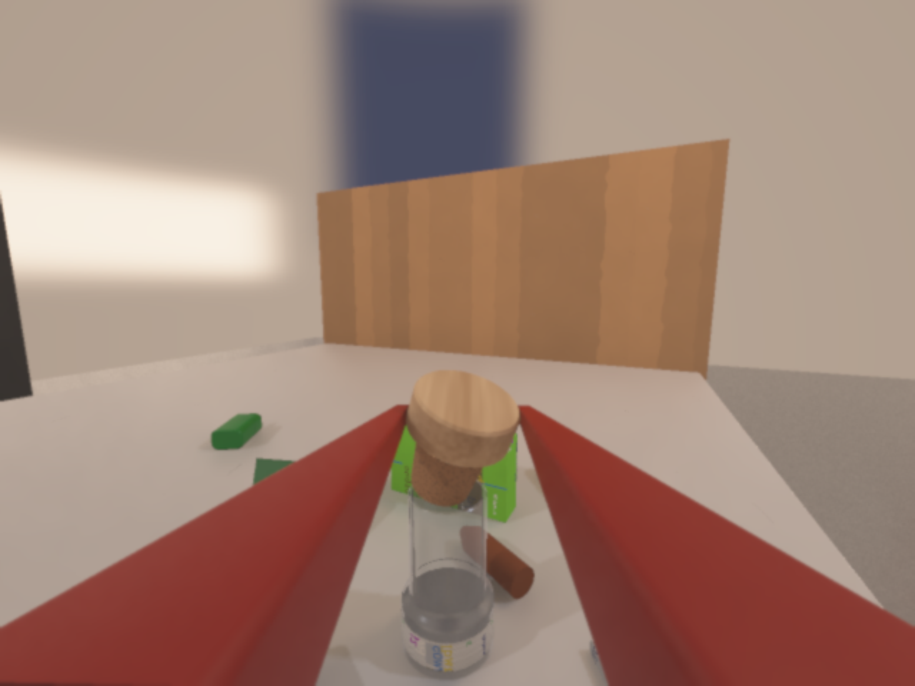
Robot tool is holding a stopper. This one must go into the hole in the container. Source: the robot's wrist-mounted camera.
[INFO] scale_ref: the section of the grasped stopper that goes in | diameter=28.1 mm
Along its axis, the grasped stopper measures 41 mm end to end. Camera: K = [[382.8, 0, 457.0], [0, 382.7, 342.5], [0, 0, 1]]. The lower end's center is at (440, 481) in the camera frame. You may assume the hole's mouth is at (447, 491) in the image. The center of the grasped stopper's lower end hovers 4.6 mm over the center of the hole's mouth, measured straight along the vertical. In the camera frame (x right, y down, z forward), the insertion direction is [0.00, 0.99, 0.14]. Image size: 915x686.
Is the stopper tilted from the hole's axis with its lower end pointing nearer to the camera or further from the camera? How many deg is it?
16.5 deg further
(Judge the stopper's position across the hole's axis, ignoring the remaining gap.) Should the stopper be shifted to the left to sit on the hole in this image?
No
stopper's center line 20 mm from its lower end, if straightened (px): (440, 433)
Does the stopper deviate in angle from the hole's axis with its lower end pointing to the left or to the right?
left
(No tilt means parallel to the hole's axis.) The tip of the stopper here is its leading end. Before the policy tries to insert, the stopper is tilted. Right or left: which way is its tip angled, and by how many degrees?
Left, 14.7 degrees
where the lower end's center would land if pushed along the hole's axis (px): (440, 492)
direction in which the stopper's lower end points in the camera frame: [-0.27, 0.88, 0.39]
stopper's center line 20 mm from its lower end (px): (453, 442)
